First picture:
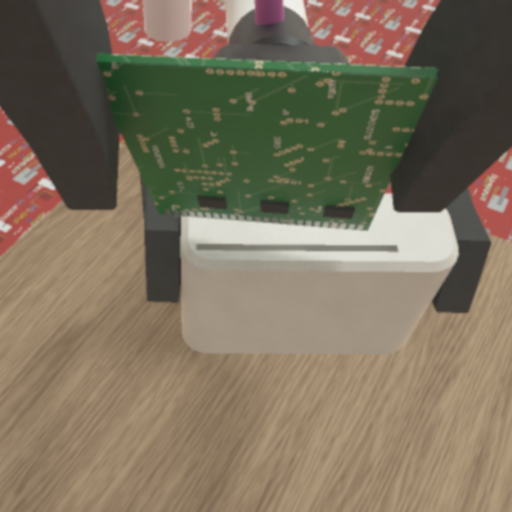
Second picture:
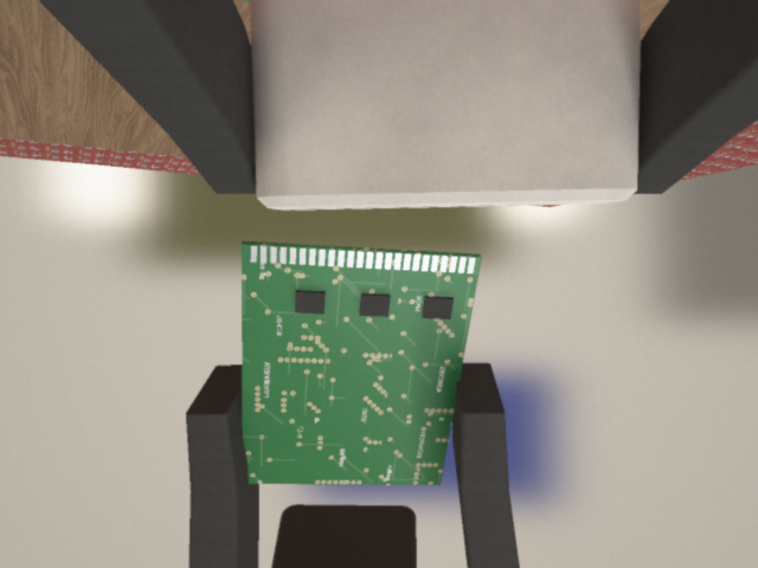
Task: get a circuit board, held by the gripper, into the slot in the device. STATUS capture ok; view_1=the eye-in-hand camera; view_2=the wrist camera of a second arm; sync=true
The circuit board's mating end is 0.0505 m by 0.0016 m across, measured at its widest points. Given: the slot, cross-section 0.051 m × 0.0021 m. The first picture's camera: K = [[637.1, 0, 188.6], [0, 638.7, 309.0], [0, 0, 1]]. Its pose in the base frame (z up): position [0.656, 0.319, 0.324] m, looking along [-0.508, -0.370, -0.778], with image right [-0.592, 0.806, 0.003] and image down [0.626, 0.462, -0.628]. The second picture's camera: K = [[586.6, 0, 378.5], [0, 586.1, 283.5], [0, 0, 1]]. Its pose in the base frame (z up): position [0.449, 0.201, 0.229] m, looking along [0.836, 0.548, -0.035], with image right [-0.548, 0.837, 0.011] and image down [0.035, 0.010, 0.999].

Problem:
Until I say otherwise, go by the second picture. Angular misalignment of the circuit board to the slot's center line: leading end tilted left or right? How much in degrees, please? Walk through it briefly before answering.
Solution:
Leading end at (364, 248)
50 mm back along its center line: (347, 436)
If it were straight, that would be at (369, 477)
The difference has a component of 24.9 px left
At about 4.3 px/mm, that's 24.9 / 4.3 = 5.8 mm
Its back end leans asin(5.8 / 50) = 7° that way, so its leading end points right
=> 7° right
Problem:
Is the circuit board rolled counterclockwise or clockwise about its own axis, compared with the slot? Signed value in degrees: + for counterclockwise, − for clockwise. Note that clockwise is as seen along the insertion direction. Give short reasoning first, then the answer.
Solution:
Across its leading end, its midline runs from (244, 242) to (478, 255)
Matched to the slot, that would run from (247, 236) to (481, 261)
So it's rolled about 8° clockwise
=> -8
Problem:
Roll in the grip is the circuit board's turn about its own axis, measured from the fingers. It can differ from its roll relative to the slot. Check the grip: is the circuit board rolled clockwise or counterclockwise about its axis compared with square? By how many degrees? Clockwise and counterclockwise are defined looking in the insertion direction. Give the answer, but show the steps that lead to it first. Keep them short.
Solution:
Across its leading end, its midline runs from (244, 242) to (478, 255)
Square in the fingers, that would run from (247, 236) to (481, 260)
So it's rolled about 7° clockwise
=> 7° clockwise
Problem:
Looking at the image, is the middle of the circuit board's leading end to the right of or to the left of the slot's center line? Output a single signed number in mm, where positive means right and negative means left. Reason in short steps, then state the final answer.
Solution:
Leading end at (364, 248), slot at (410, 207)
Gap along the axis ≈ 8.5 mm
Pushed straight in, it lands at (363, 207)
Its miss has a component of 47.1 px left
Scale that way ≈ 4.77 px/mm
Offset = 47.1 / 4.77 = 9.9 mm
=> -9.9
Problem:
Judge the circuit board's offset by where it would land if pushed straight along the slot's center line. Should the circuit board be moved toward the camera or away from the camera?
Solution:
away from the camera
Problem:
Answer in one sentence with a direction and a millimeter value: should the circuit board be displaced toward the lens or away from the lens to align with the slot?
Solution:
It should be displaced 1.6 mm away from the lens.
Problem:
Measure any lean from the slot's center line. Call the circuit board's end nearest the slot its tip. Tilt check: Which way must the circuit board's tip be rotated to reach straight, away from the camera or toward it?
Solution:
The tip must be rotated 20° away from the camera.
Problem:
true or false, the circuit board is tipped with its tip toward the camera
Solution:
true
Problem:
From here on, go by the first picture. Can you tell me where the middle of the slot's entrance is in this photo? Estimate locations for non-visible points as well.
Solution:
(297, 247)
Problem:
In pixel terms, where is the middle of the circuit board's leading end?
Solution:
(261, 219)
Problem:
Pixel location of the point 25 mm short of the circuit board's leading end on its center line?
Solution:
(259, 177)
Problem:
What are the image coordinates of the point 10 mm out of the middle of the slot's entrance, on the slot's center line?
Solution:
(303, 222)
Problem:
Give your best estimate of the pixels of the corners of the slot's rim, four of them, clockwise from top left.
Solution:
(196, 243), (396, 245), (398, 251), (196, 250)
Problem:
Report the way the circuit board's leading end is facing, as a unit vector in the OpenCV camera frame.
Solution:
[0.12, 0.21, 0.97]
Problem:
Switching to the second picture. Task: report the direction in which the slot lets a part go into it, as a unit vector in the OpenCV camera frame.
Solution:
[-0.02, -1.00, -0.10]
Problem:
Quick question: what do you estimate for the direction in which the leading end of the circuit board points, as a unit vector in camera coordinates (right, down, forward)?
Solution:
[0.09, -0.90, -0.42]
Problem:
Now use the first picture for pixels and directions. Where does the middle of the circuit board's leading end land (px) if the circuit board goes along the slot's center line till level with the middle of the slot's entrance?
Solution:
(258, 241)
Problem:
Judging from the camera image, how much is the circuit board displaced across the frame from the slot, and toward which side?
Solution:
10.0 mm toward the left
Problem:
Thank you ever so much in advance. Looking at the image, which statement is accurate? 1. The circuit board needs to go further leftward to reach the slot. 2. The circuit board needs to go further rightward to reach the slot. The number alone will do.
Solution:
2
